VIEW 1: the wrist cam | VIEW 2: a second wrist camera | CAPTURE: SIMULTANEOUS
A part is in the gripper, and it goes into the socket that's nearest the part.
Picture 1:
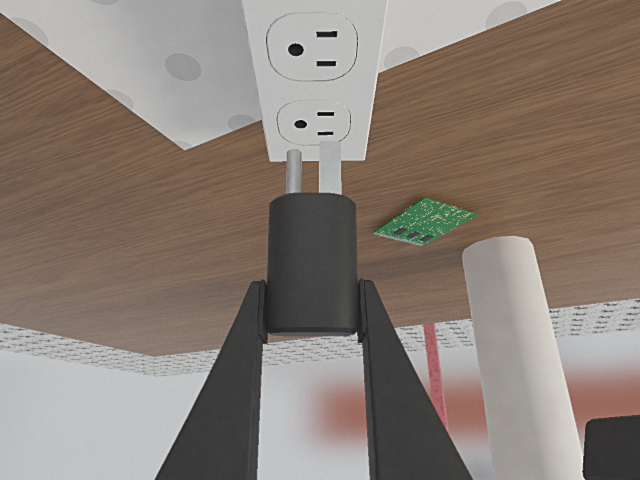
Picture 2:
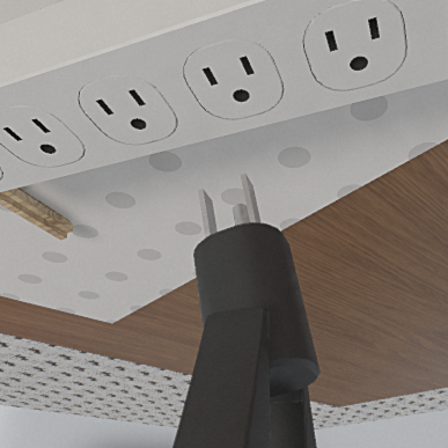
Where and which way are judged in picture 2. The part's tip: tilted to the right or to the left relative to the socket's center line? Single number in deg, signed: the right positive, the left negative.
-10

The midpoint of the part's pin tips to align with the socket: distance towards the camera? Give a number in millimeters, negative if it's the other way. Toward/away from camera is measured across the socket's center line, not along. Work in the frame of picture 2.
0.0

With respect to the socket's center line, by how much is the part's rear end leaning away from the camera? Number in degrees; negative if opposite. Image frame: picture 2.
-3

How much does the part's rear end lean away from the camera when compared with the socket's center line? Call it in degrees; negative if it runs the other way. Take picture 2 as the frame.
-3
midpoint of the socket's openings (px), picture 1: (312, 49)
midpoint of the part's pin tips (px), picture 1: (313, 151)
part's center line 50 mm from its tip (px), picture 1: (312, 311)
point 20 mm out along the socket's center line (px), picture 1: (312, 91)
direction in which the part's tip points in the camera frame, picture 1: [0.00, -0.96, 0.26]
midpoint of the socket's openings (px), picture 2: (234, 83)
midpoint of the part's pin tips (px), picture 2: (232, 196)
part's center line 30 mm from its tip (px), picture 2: (249, 287)
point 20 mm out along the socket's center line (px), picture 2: (233, 130)
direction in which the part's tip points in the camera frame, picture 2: [-0.18, -0.87, 0.46]
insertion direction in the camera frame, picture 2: [-0.01, -0.90, 0.43]
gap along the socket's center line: 44.7 mm
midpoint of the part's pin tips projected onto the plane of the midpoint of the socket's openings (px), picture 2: (234, 82)
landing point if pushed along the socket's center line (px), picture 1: (312, 50)
